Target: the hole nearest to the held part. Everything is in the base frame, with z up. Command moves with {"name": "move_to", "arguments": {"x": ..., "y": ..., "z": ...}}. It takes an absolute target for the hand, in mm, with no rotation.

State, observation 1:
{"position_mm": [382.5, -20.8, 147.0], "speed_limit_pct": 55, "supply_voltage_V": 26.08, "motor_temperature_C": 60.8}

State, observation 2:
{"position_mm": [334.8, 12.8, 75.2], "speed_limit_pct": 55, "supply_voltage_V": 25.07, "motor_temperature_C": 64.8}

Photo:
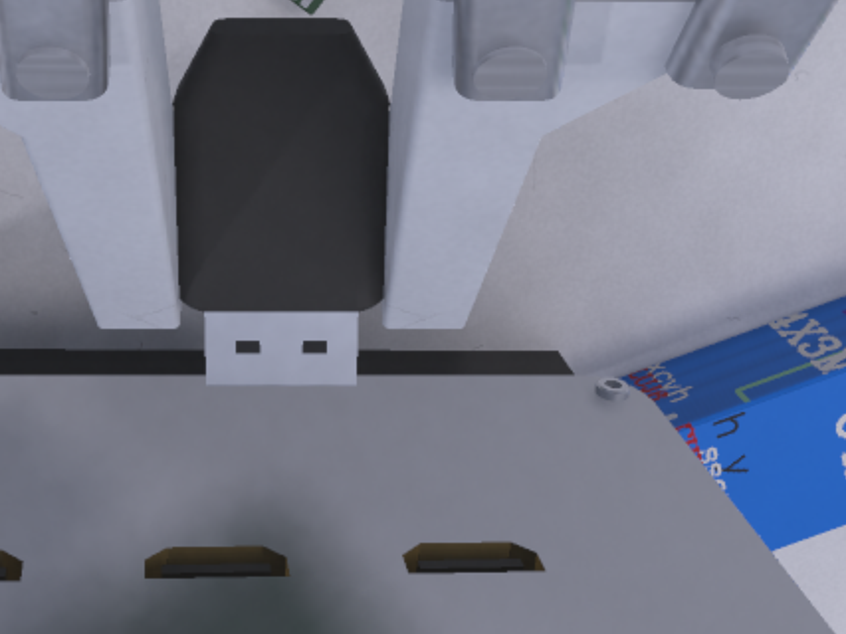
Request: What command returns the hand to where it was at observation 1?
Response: {"name": "move_to", "arguments": {"x": 382.5, "y": -20.8, "z": 147.0}}
